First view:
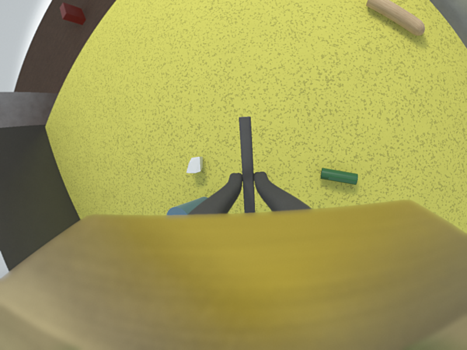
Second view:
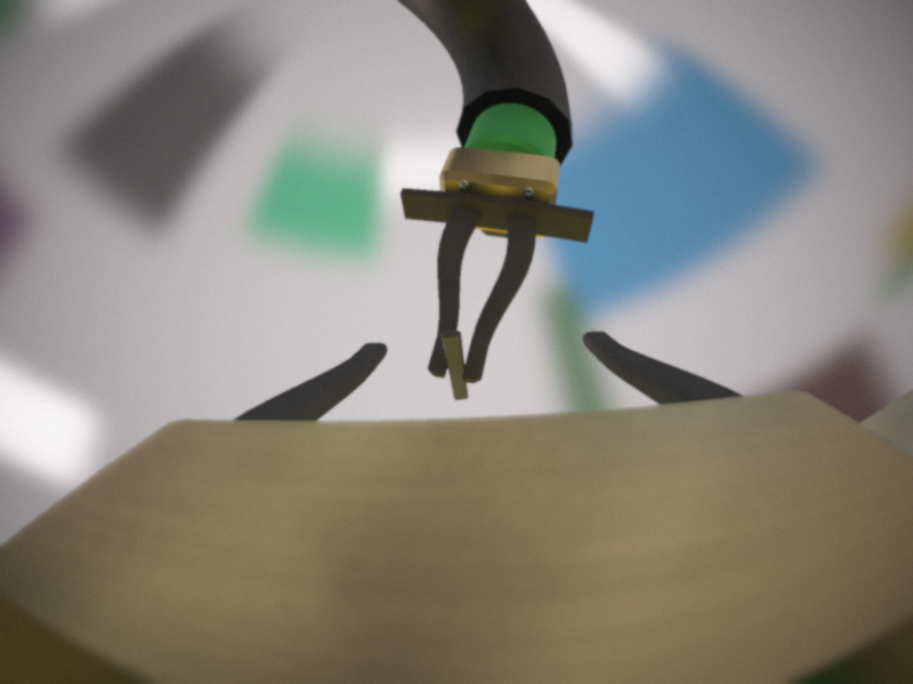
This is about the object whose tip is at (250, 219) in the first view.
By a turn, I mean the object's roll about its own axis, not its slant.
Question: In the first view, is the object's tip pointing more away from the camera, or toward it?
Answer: Away
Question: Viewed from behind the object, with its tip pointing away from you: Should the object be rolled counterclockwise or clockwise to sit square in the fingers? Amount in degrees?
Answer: Counterclockwise, 18°
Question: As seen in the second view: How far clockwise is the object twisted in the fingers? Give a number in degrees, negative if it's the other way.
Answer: -18
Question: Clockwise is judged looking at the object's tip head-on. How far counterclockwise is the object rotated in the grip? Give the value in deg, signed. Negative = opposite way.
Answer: 18
